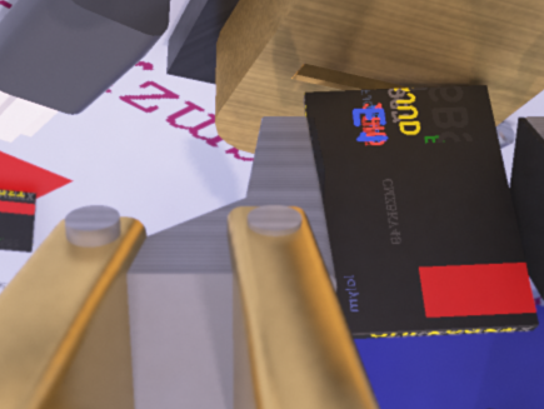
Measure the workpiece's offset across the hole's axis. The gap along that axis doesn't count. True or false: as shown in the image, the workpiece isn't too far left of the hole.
True
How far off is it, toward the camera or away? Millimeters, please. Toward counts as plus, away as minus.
+0.7 mm
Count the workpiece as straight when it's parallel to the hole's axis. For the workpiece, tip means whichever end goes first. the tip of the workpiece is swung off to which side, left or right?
left
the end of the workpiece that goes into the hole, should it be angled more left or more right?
right
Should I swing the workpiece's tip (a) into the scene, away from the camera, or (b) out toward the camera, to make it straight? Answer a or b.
a
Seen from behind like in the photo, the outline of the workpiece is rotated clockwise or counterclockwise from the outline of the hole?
counterclockwise
